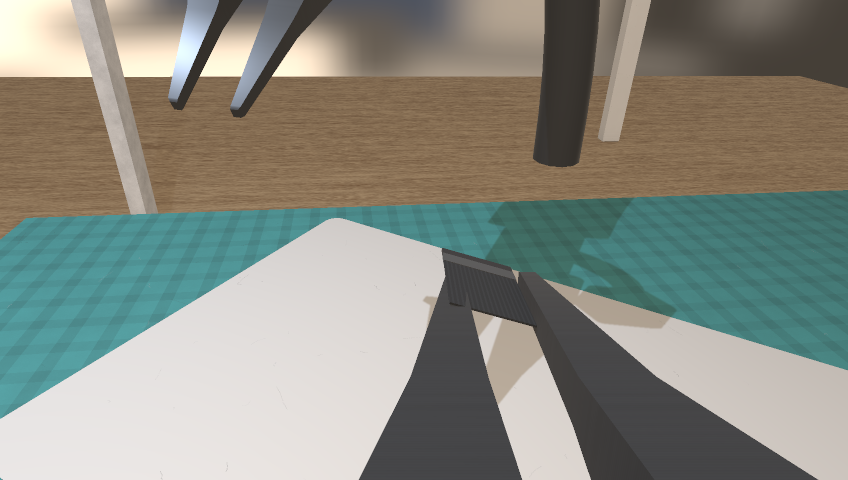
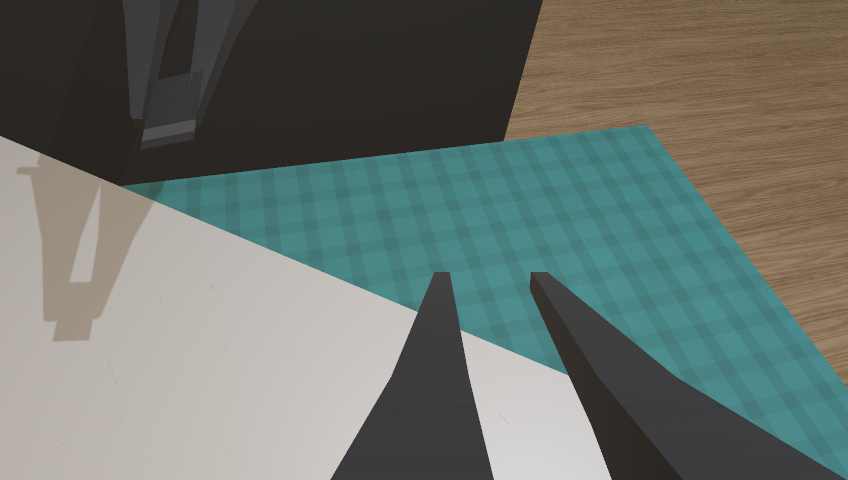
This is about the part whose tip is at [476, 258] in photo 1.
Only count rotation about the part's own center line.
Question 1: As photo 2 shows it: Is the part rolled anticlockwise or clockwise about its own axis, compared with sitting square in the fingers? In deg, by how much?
anticlockwise, 17°

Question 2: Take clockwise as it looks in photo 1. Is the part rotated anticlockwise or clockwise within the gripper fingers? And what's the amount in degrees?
clockwise, 17°

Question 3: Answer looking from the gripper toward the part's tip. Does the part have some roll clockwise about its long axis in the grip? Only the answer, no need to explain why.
yes

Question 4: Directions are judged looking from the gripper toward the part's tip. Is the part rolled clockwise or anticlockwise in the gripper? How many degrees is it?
clockwise, 17°
